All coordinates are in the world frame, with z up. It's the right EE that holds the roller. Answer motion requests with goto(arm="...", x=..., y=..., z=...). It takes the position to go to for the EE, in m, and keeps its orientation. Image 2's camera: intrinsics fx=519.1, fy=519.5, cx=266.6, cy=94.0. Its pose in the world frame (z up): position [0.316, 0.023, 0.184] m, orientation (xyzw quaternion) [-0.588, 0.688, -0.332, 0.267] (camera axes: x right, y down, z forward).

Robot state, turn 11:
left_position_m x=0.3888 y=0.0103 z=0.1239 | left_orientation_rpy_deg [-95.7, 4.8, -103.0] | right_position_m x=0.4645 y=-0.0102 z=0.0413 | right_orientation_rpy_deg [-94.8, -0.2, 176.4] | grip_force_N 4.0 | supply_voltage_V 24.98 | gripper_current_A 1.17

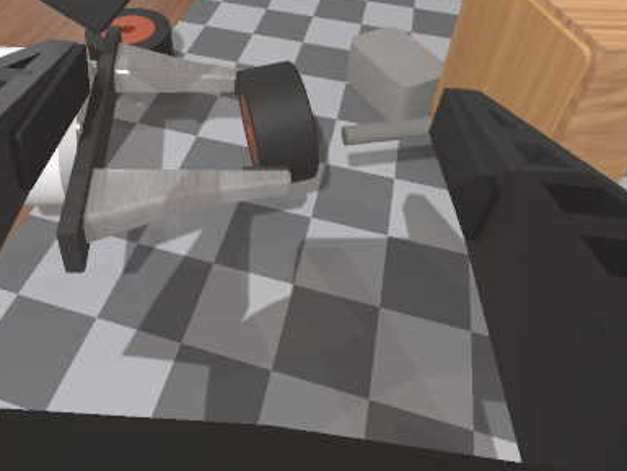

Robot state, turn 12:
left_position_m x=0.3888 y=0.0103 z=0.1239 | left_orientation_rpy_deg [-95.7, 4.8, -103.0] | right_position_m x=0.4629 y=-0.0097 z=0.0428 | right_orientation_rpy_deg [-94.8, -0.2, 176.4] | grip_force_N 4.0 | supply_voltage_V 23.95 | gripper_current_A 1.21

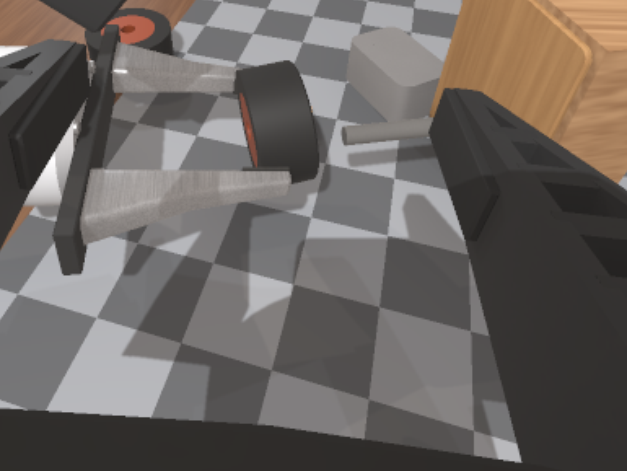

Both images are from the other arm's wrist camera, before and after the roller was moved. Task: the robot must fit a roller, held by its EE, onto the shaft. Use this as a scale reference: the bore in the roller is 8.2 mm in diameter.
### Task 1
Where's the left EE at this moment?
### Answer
x=0.3888 y=0.0103 z=0.1239
